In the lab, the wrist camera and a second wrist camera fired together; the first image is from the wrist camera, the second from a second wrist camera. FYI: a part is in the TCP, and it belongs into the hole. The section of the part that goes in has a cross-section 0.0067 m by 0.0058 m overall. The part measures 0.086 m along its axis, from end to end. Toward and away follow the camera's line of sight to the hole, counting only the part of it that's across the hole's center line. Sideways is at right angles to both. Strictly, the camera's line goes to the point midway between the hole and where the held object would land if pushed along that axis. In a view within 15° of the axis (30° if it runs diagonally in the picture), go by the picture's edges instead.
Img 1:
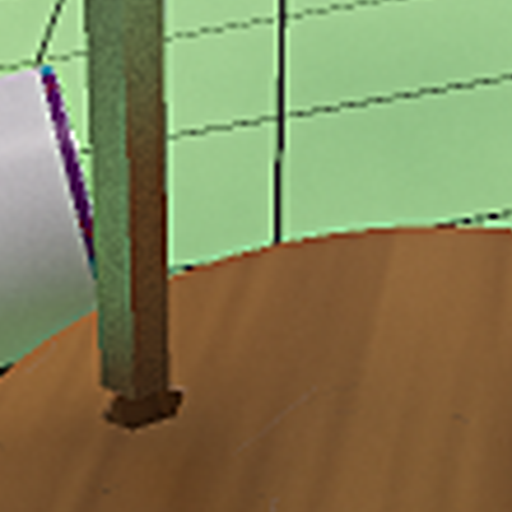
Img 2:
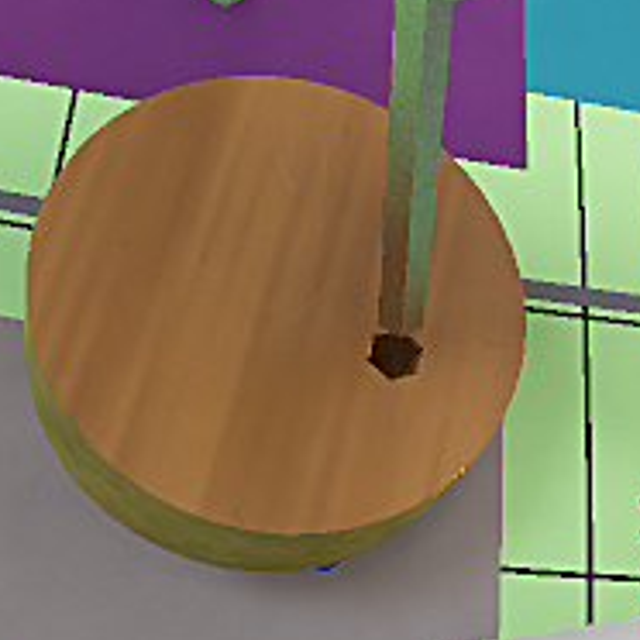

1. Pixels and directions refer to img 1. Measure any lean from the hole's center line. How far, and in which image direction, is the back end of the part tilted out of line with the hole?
9.7° to the right
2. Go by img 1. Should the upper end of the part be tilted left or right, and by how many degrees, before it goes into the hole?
Left, 9.7 degrees
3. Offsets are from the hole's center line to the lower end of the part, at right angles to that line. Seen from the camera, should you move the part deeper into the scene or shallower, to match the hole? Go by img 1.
Deeper
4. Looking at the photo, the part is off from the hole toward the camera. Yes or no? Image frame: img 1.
Yes
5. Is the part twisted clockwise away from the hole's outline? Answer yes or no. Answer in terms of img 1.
No
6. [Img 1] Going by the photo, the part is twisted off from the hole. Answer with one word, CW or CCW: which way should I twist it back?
CW
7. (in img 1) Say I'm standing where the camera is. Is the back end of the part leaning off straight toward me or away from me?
Toward
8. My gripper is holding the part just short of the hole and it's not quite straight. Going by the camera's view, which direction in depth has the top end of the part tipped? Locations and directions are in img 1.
Toward the camera
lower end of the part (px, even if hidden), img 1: [135, 377]
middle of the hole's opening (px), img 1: [144, 403]
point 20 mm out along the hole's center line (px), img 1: [91, 203]
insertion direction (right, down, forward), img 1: [0.21, 0.90, 0.38]
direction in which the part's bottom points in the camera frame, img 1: [0.00, 0.83, 0.56]
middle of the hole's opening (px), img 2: [394, 353]
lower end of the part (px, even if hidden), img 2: [400, 318]
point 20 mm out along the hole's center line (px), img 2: [435, 290]
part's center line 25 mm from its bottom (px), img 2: [409, 194]
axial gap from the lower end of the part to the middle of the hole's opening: 5 mm
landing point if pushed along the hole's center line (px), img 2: [391, 332]
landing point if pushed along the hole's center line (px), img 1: [147, 422]
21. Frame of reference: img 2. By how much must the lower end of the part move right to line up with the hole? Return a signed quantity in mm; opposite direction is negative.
2
